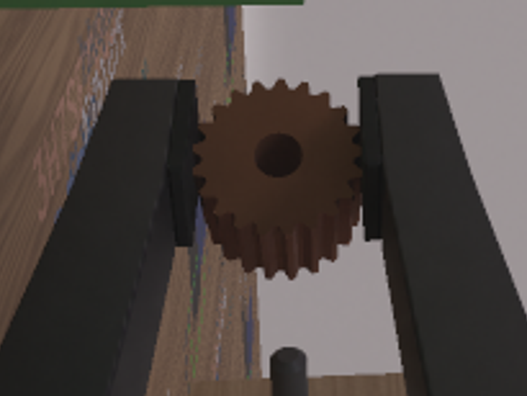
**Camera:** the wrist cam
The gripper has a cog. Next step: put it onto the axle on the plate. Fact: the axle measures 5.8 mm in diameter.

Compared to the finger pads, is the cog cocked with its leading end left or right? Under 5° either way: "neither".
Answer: neither
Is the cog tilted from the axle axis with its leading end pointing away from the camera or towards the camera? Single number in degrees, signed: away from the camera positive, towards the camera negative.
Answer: 30
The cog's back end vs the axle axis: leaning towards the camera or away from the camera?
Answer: towards
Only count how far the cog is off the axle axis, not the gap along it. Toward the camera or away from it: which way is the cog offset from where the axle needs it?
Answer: Away
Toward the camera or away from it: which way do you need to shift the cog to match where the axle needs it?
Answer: Toward
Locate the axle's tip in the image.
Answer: [287, 354]
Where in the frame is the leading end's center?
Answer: [282, 205]
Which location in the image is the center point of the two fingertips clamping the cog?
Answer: [279, 115]
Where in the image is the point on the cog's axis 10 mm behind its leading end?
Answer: [280, 180]
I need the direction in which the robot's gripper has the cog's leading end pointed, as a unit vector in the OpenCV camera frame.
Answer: [-0.08, 0.41, 0.91]
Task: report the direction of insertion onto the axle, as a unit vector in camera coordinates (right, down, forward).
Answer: [-0.03, 0.81, 0.59]
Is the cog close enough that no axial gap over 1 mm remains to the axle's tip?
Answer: no
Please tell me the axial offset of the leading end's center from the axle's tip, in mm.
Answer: 20.6
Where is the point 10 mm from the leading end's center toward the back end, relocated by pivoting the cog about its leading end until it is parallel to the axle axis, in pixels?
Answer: [280, 152]
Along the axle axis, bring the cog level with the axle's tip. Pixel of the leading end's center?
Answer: [287, 304]
